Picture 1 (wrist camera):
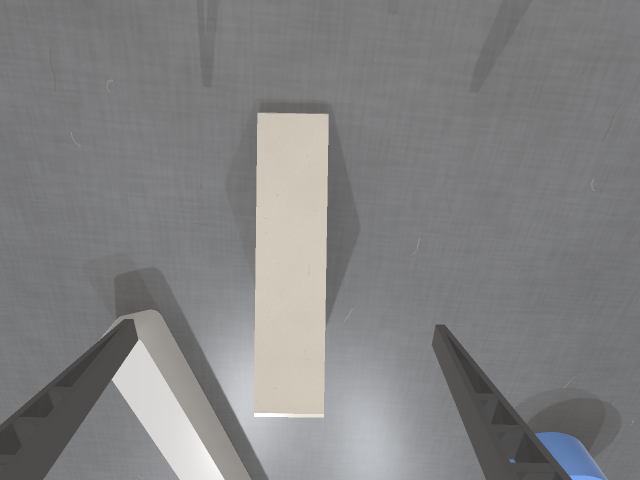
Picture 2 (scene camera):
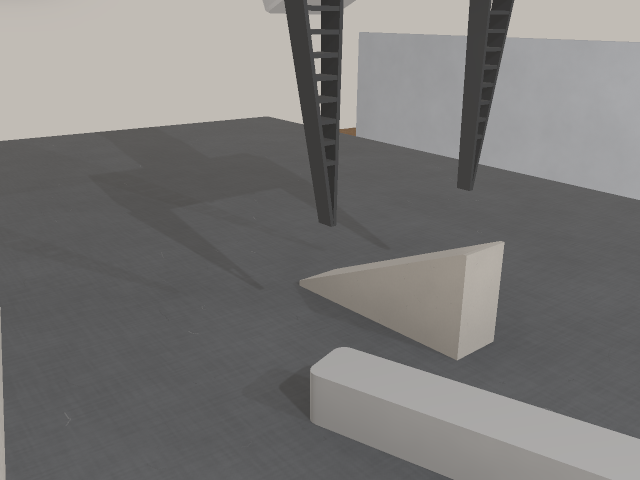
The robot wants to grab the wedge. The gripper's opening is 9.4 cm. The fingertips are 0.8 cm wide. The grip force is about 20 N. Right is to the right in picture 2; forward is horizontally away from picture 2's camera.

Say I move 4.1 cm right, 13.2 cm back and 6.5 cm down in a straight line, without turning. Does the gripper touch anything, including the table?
Yes
